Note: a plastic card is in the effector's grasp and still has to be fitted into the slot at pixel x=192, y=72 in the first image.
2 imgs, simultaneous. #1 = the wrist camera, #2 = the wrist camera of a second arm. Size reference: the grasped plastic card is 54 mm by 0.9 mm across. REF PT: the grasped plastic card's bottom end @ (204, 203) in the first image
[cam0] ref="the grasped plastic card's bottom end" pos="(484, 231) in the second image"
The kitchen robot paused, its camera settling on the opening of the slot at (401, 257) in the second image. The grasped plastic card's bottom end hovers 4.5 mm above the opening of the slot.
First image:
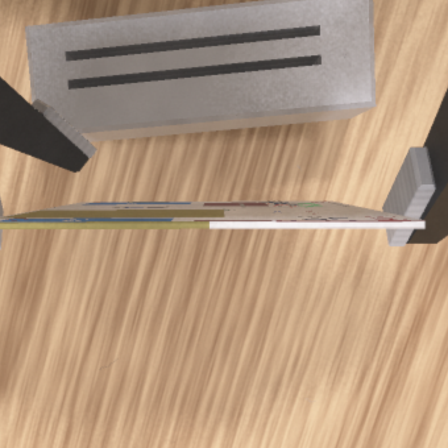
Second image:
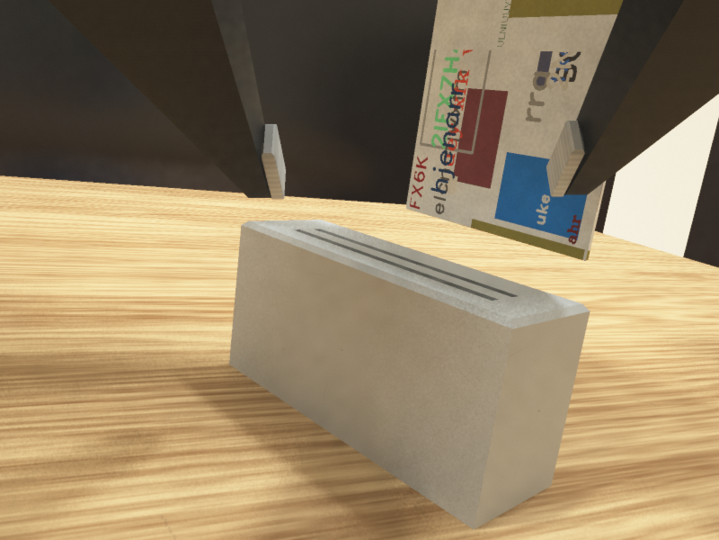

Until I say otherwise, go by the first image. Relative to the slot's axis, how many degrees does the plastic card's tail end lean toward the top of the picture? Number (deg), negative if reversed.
0
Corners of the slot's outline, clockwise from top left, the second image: (314, 229), (321, 229), (517, 295), (510, 296)
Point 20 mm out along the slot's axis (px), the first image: (189, 59)
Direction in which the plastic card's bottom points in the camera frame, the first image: [0.12, -0.19, 0.97]
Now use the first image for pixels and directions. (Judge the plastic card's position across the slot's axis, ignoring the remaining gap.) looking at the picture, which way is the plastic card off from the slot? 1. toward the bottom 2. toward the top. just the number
1
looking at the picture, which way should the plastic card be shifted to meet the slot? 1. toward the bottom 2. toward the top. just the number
2
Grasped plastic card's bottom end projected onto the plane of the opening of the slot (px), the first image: (204, 203)
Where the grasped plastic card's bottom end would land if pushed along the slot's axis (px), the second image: (481, 250)
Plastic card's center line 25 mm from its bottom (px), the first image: (201, 207)
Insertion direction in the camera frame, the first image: [0.11, -0.18, 0.98]
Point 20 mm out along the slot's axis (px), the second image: (416, 159)
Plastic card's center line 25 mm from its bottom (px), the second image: (504, 122)
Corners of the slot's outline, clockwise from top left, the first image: (69, 79), (319, 54), (319, 64), (69, 89)
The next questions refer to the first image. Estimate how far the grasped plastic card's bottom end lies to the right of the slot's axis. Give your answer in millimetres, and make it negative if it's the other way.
3
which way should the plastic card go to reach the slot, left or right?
left
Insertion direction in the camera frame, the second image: [-0.13, 0.96, 0.23]
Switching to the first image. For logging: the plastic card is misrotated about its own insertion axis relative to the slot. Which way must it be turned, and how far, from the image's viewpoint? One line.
counterclockwise 4 degrees
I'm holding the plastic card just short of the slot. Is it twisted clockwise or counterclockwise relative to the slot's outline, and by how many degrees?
Clockwise, 4 degrees.
